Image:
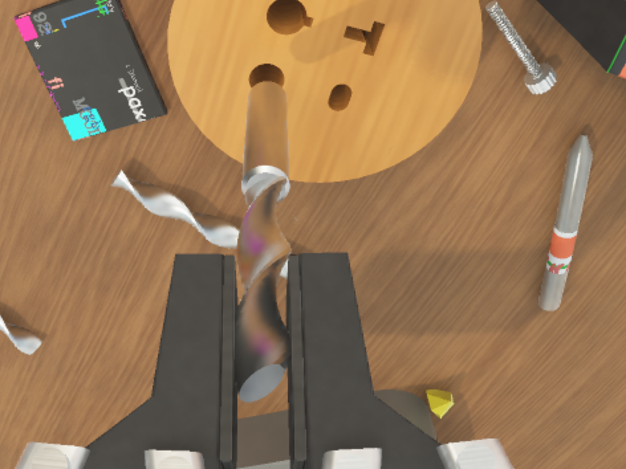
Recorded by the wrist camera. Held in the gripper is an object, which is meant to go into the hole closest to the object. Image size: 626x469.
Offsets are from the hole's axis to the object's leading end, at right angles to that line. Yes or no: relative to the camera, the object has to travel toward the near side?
No
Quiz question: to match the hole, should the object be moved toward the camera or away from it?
Away from it
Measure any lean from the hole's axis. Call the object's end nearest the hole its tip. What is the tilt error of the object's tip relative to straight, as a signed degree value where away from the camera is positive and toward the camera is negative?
+2°
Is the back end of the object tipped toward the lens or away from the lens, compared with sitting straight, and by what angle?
Toward the lens, 2°
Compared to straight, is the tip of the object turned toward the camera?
No
